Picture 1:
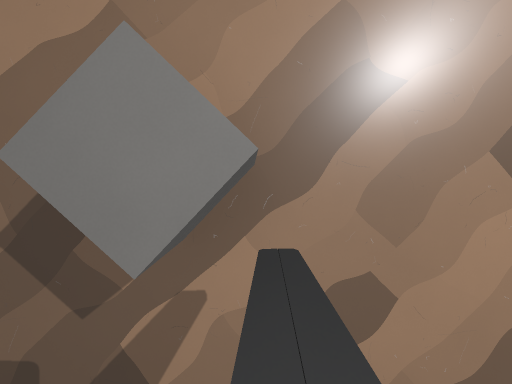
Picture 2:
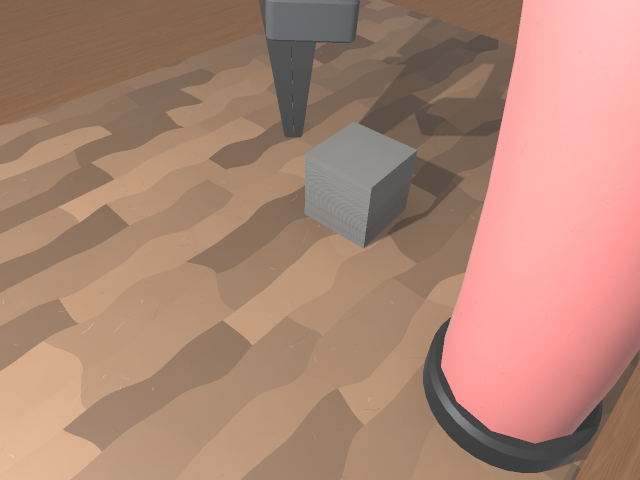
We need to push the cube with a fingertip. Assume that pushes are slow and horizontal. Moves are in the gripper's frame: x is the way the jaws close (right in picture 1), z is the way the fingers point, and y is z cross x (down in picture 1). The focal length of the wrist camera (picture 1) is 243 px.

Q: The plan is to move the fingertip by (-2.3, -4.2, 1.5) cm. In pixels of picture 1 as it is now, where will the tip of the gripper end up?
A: (211, 125)

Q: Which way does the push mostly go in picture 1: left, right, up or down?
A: up

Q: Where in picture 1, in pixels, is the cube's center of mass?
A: (161, 161)

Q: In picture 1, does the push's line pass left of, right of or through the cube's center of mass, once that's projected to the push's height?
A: Right of it

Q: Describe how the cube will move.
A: It slides, and turns counterclockwise by about 30° (seen from above).

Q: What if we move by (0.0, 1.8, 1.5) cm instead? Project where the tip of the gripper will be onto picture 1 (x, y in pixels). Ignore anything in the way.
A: (272, 267)

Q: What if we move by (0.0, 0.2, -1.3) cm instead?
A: (281, 282)
